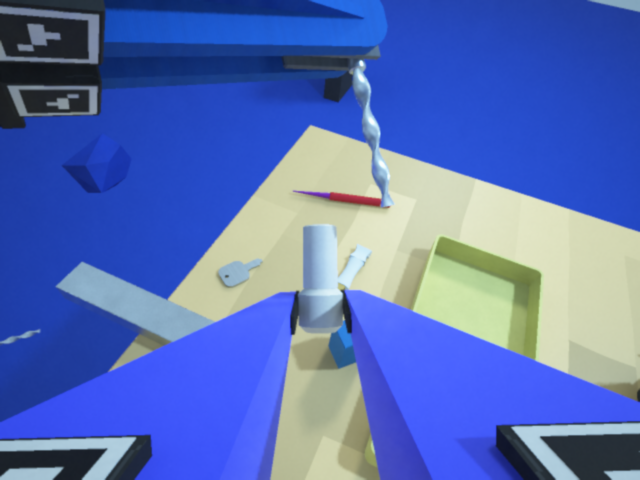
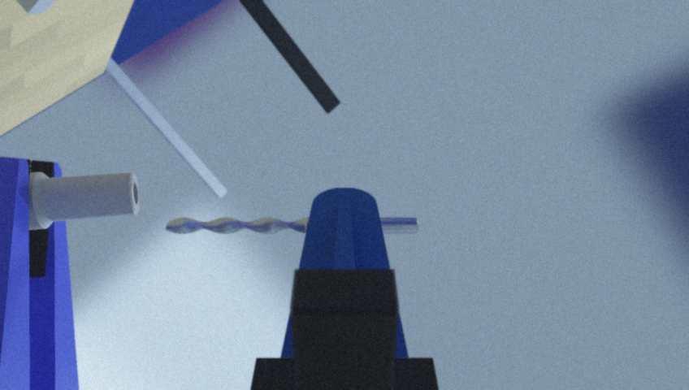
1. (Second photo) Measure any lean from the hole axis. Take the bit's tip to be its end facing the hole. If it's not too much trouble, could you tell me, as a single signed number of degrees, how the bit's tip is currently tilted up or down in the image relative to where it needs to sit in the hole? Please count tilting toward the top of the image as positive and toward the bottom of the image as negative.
+5°
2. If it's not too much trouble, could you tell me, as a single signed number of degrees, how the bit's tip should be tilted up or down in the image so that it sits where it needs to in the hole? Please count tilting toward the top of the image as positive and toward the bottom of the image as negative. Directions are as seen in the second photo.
-5°
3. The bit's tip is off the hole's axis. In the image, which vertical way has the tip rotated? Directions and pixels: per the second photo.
Up
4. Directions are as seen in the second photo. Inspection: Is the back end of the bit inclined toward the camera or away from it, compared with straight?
The back end is inclined 12° toward the camera.
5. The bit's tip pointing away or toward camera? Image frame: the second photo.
away
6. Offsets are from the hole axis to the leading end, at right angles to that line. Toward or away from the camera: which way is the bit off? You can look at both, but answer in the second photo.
Away from the camera
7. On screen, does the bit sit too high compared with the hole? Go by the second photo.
No
